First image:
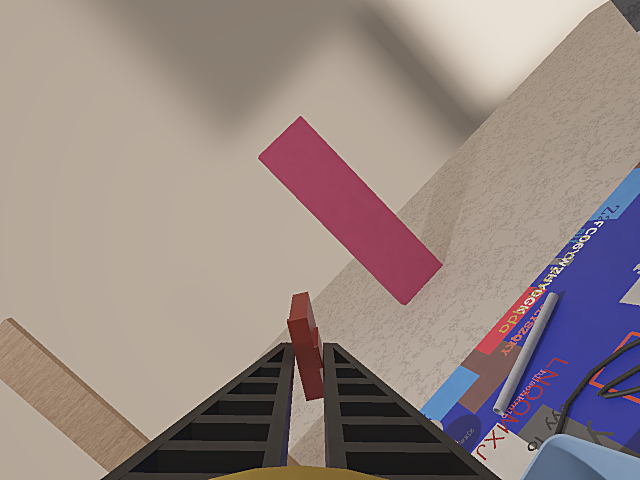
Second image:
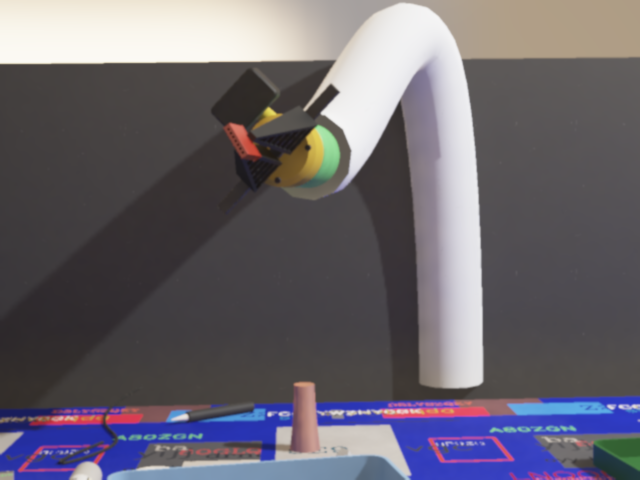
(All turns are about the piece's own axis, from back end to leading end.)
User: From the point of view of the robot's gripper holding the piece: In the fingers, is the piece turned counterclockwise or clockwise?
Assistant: Counterclockwise

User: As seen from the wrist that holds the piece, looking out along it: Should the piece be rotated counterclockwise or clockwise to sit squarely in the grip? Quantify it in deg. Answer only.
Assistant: 13.4° clockwise
